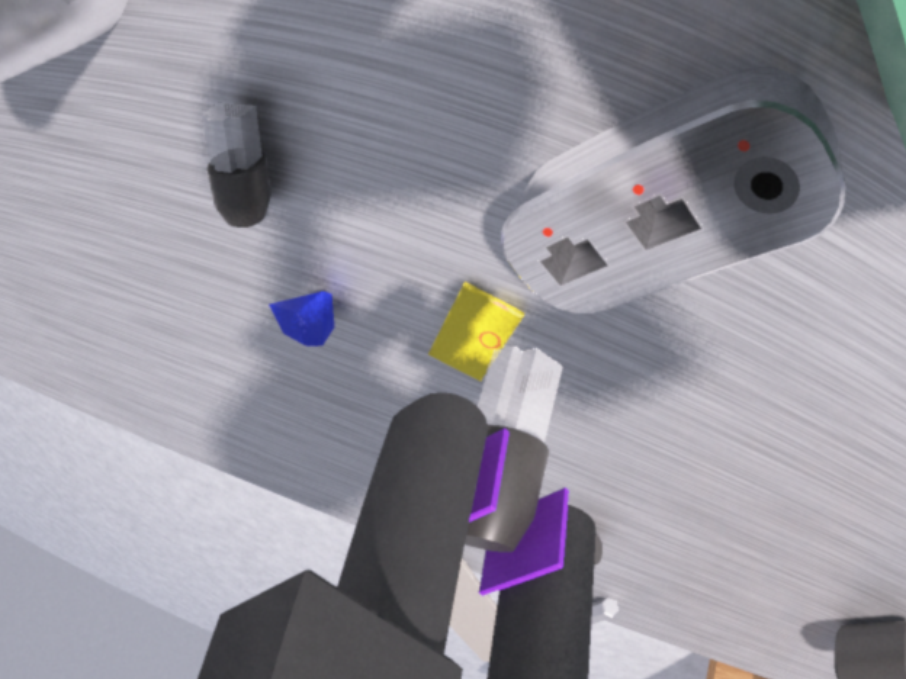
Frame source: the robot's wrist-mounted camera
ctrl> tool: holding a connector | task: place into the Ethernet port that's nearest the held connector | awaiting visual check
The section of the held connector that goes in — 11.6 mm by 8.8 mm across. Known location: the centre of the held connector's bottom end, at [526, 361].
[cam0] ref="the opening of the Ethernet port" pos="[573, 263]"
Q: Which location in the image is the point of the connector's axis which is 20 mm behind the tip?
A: [498, 468]
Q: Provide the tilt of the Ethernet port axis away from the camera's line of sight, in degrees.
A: 39
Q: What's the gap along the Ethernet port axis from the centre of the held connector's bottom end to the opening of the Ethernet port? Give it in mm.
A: 28.4 mm
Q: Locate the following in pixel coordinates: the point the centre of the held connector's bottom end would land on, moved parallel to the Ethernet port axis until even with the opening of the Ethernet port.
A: [566, 267]
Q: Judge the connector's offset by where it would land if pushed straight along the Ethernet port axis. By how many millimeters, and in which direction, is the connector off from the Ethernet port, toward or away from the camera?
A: 1.7 mm away from the camera
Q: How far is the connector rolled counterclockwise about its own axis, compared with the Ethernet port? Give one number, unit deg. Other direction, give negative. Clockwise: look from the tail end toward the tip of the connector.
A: 0
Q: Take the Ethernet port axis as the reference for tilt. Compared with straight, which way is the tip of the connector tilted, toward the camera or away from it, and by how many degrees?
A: Toward the camera, 16°
